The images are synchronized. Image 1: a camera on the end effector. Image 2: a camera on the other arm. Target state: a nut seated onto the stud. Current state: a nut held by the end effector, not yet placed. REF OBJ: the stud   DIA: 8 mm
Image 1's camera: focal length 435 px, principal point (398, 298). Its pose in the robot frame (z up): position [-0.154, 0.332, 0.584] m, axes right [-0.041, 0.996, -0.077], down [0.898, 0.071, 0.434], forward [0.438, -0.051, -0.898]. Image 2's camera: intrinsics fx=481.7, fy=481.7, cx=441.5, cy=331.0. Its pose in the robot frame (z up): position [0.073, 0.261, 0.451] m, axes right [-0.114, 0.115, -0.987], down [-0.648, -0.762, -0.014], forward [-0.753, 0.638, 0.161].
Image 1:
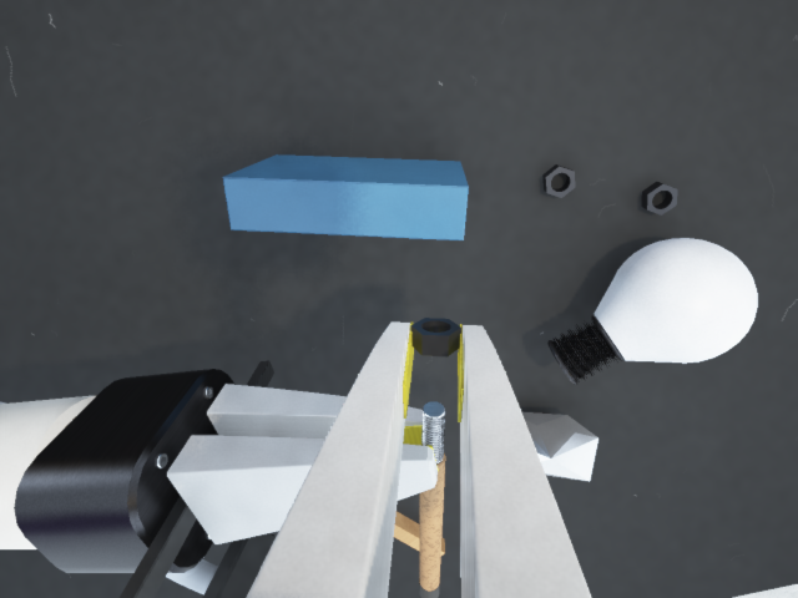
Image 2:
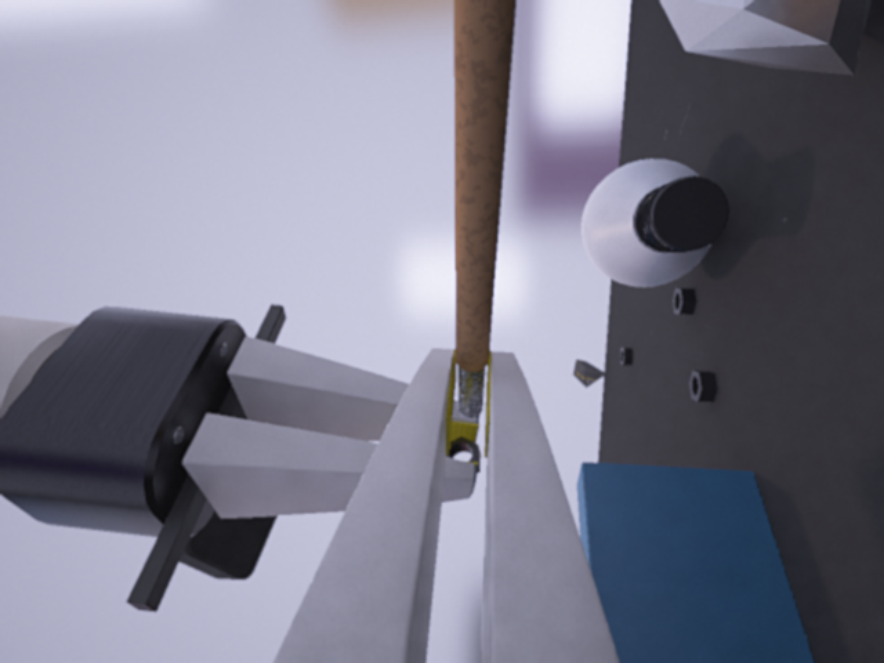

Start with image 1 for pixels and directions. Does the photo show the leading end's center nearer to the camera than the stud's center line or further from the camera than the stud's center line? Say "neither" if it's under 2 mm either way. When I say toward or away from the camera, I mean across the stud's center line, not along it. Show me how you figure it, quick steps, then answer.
Image 1: leading end at (435, 347), stud at (433, 409)
Image 2: leading end at (459, 453), stud at (470, 408)
Let g be the gap along the axis, d the offset away from image 1's camera, and s the offset to the right in image 1
s ≈ 0.0 mm
In image 1 it looks 18.0 mm out along the axis: 0.71 g + 0.7 d = 18.0
In image 2 it looks -3.1 mm across the axis (right is positive): 1.0 d + 0.04 s = -3.1
Solving: g = 28.4 mm, d = -3.1 mm
Answer: nearer

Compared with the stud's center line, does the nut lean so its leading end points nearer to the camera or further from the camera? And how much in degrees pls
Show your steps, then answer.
Leading end at (435, 347)
10 mm back along its center line: (436, 316)
If it were straight, that would be at (436, 319)
The difference has a component of 3.6 px further from the camera
At about 1.88 px/mm, that's 3.6 / 1.88 = 1.9 mm
Its back end leans asin(1.9 / 10) = 11° that way, so its leading end points nearer to the camera
Answer: nearer, 11 degrees
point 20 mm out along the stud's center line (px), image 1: (435, 362)
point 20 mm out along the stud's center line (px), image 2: (469, 441)
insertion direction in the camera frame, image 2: [-0.02, -0.69, -0.73]
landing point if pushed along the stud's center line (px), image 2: (460, 407)
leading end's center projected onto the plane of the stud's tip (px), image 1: (433, 415)

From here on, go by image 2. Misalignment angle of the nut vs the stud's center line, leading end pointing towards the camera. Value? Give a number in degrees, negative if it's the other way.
0

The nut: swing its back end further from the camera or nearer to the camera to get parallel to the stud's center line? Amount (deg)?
0 degrees
